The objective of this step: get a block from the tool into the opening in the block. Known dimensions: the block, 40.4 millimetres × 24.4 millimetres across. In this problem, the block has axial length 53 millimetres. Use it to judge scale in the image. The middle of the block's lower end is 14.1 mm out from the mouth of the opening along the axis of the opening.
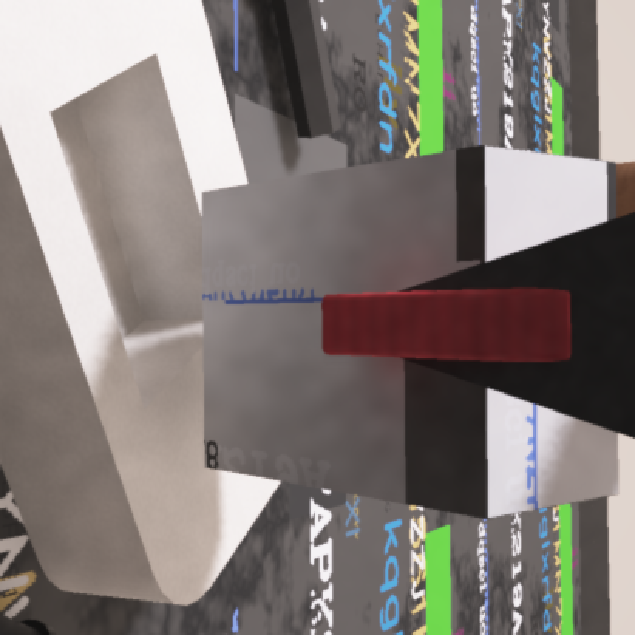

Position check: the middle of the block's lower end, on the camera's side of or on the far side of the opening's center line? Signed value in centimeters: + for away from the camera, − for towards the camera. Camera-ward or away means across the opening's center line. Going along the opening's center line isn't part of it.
0.94
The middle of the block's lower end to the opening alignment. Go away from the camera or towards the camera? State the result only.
towards
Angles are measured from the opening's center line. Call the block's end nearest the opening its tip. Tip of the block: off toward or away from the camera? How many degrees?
Away, 24°
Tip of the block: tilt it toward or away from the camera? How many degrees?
Toward, 24°
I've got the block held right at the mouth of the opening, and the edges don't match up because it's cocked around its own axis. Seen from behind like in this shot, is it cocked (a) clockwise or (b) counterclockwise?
a
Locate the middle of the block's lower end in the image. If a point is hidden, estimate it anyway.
[267, 328]
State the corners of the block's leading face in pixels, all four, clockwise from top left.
[201, 191], [325, 200], [327, 453], [203, 467]
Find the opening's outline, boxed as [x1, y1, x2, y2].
[49, 52, 229, 409]
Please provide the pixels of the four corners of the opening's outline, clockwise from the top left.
[49, 112], [156, 52], [229, 317], [144, 409]
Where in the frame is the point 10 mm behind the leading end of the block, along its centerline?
[310, 328]
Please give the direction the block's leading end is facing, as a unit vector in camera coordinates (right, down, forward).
[-0.60, 0.00, 0.80]
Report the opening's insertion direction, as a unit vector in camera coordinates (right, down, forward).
[-0.88, 0.03, 0.48]
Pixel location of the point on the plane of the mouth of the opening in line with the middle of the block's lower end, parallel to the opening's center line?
[188, 330]
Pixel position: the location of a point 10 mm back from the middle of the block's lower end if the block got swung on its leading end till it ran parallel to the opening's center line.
[327, 326]
